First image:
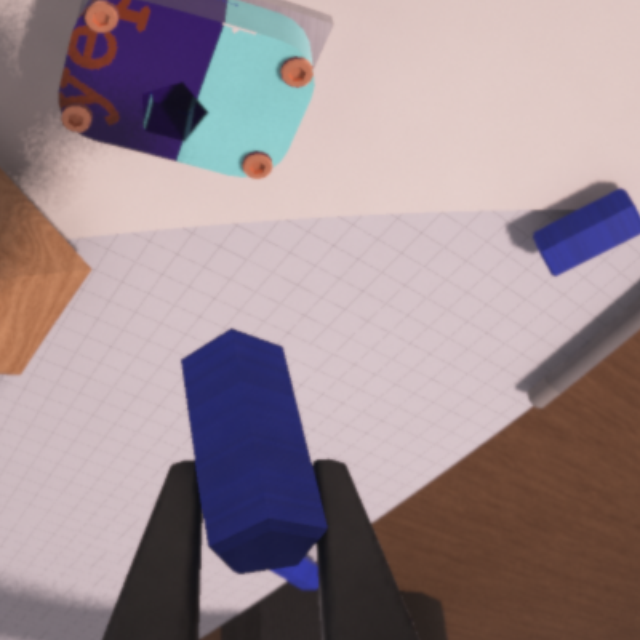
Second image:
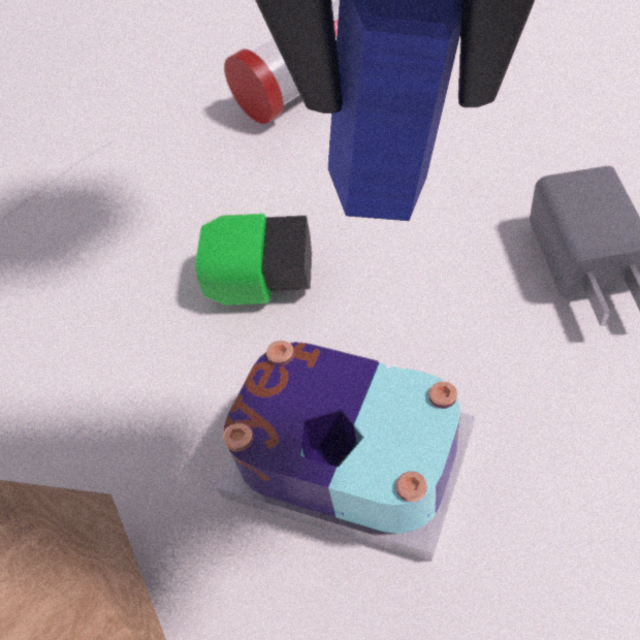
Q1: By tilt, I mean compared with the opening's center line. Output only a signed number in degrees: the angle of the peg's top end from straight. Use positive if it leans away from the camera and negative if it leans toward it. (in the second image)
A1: -6
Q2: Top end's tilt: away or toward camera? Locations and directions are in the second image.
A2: toward
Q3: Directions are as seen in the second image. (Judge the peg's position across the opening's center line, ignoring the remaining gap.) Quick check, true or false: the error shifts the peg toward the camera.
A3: True
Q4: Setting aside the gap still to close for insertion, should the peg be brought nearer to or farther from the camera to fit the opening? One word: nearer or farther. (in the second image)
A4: farther
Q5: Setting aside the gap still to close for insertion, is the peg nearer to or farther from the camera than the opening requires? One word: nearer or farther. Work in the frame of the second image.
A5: nearer
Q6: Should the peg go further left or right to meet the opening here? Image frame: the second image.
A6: left
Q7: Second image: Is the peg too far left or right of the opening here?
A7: right
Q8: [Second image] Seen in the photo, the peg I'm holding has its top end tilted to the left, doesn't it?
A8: No
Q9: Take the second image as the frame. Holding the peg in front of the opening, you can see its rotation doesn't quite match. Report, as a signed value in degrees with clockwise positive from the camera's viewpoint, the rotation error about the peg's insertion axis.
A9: -19 degrees
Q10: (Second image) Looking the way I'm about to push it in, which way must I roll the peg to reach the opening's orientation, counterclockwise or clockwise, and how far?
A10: Clockwise, 19°.
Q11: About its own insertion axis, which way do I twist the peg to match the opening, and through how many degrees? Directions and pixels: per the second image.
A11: Clockwise, through 19 degrees.
